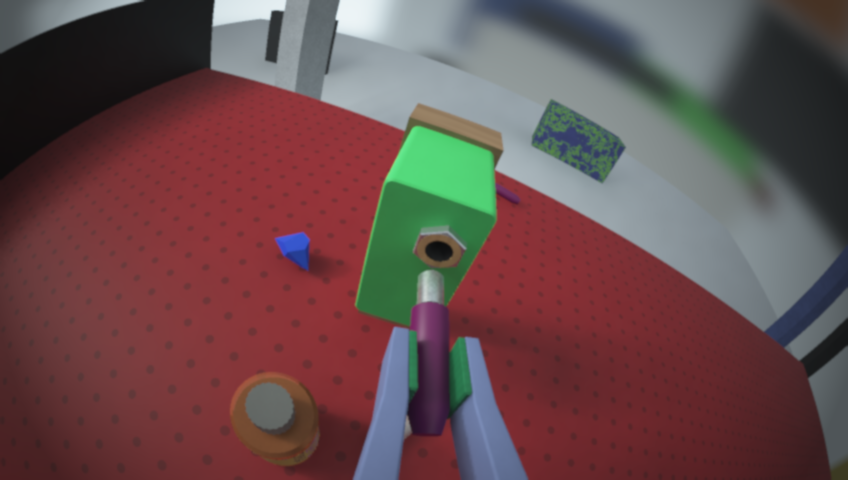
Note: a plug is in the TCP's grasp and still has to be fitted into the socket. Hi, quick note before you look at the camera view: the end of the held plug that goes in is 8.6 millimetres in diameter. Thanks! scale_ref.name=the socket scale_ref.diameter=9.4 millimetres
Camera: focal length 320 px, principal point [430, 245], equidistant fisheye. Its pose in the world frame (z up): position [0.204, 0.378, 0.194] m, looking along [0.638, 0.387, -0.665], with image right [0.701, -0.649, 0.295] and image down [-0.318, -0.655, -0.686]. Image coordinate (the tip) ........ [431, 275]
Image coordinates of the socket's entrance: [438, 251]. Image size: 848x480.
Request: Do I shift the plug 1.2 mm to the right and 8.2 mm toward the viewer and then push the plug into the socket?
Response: No. Swing the plug's rear end 7.5° to the left and 6.5° toward the viewer, pivoting on its tip. Then make that move, and slide it straight in.
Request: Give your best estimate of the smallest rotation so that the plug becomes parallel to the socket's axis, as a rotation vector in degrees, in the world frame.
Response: [-3, 4, -9]
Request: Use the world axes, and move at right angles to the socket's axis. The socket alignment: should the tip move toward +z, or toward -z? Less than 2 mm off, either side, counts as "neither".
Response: +z
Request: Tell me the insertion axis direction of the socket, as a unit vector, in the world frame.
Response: [0.78, 0.63, 0.00]
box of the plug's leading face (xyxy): [422, 269, 439, 280]
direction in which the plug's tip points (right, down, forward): [0.02, -0.75, 0.66]
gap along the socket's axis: 3.4 mm
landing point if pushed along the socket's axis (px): [432, 268]
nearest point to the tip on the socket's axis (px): [437, 258]
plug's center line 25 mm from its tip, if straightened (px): [418, 338]
